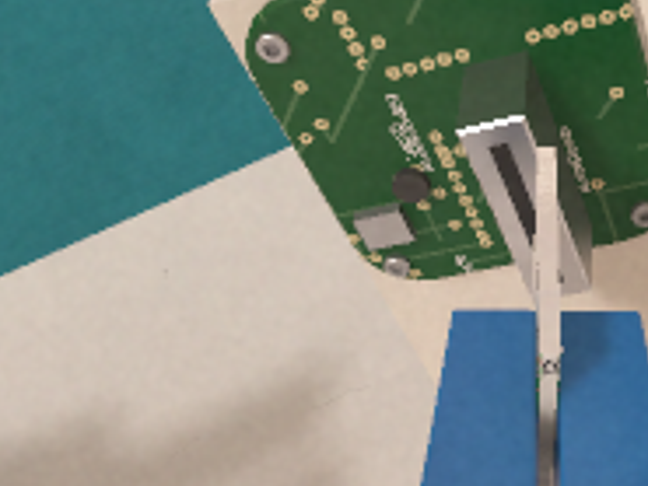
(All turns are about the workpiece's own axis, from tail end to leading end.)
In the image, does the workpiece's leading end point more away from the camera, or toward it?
Away
